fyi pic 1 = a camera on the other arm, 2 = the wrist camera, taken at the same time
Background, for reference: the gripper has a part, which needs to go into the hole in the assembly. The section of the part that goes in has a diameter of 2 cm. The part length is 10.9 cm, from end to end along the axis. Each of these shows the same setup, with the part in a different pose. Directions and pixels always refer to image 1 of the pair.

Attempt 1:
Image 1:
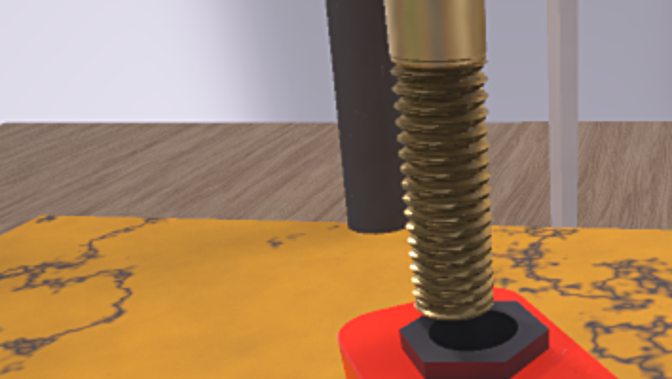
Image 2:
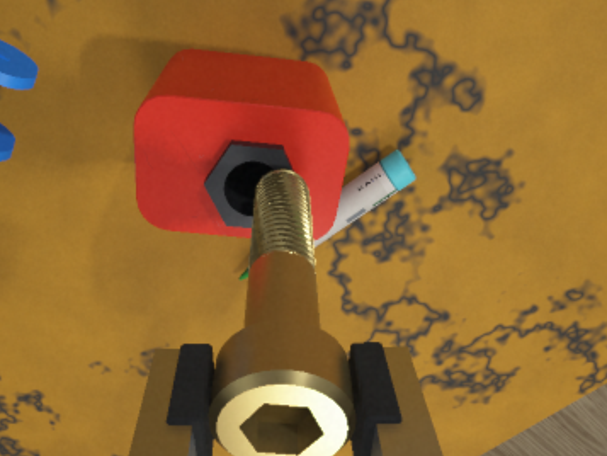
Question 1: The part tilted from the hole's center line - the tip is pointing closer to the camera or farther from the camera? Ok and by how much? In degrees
0°
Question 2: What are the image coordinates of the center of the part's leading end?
[454, 304]
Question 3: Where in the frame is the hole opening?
[473, 329]

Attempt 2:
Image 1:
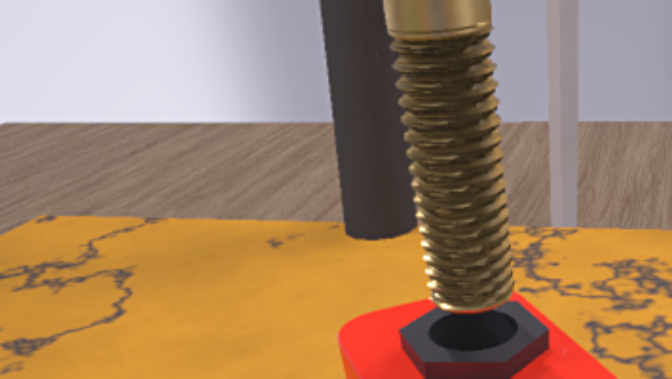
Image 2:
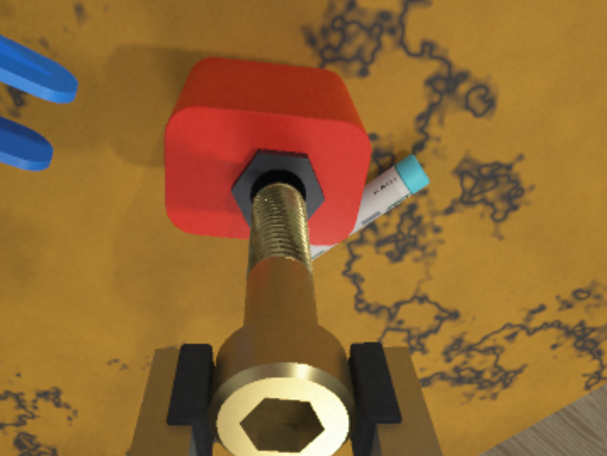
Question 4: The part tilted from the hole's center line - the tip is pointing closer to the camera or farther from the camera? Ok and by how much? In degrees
2° farther
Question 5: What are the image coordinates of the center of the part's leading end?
[472, 295]
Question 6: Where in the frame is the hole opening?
[473, 329]
